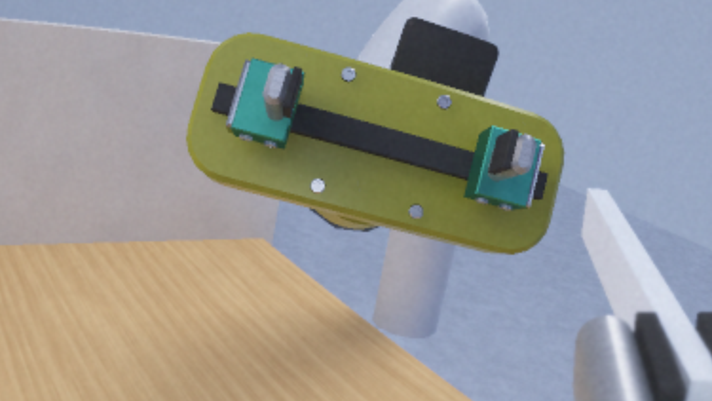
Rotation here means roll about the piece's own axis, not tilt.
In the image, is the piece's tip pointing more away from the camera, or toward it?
away

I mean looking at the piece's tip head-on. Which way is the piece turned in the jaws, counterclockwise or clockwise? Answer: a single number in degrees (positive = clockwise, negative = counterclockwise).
-5
